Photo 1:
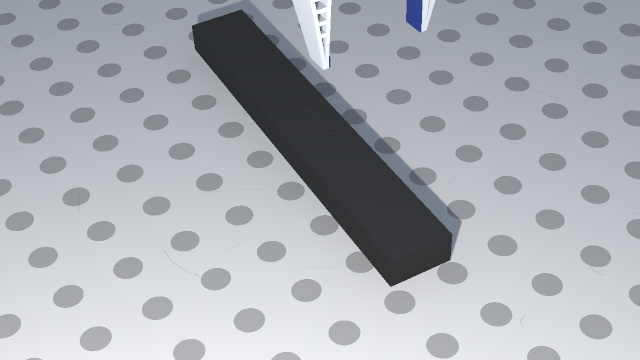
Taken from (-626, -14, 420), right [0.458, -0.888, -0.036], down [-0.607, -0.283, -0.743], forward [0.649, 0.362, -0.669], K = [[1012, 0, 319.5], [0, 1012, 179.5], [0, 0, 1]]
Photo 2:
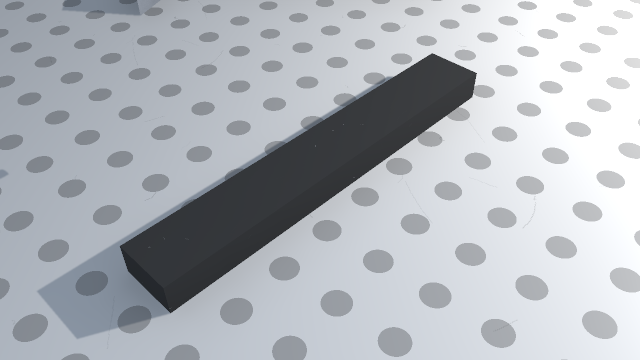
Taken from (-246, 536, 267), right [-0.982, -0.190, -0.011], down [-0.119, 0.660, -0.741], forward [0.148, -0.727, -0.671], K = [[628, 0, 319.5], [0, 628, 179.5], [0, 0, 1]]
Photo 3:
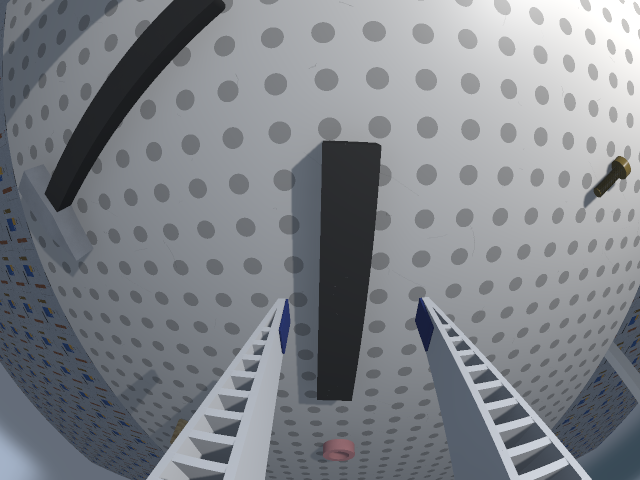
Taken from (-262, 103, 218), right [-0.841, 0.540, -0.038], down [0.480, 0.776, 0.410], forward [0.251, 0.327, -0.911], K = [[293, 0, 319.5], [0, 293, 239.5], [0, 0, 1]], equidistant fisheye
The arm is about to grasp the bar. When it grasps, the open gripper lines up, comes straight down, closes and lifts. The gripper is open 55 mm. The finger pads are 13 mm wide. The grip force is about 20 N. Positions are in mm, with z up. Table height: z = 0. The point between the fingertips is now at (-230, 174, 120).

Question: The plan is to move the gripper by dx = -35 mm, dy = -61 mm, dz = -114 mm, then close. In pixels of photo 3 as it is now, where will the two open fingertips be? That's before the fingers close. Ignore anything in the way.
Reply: (303, 126) and (380, 126)

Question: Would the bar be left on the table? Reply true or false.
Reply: true

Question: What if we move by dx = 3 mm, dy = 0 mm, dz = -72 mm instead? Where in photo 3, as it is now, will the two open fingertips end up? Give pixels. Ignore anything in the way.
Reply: (300, 243) and (385, 243)

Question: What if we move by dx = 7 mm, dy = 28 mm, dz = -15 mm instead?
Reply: (313, 334) and (417, 332)

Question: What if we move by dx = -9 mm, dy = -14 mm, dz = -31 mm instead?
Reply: (295, 245) and (406, 245)

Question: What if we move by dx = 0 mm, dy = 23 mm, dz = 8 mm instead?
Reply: (317, 355) and (437, 351)
